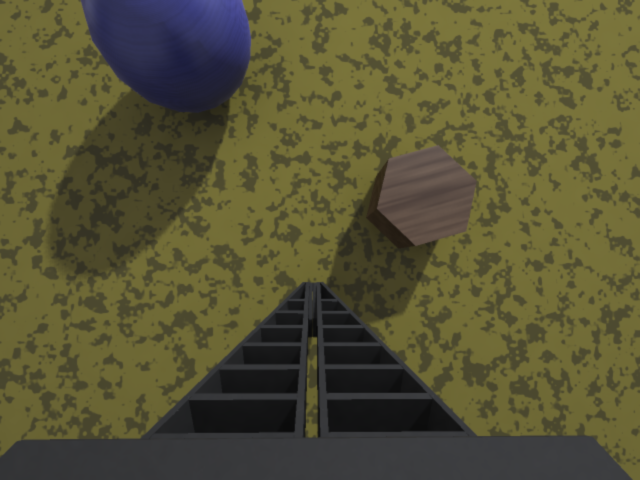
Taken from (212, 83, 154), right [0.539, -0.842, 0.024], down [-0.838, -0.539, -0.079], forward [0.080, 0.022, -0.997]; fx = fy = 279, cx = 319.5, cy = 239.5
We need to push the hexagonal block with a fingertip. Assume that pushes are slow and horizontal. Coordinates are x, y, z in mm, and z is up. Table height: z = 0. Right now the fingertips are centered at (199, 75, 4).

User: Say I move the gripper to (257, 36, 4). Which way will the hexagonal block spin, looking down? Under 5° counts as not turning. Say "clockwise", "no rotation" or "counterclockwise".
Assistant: counterclockwise

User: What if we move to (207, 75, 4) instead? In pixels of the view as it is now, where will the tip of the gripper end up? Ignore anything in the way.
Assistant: (320, 278)

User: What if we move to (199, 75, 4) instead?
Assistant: (312, 290)

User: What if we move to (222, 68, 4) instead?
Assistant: (346, 260)

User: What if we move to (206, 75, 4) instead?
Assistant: (319, 280)

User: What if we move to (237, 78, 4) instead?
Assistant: (345, 227)

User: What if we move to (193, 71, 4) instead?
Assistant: (313, 304)
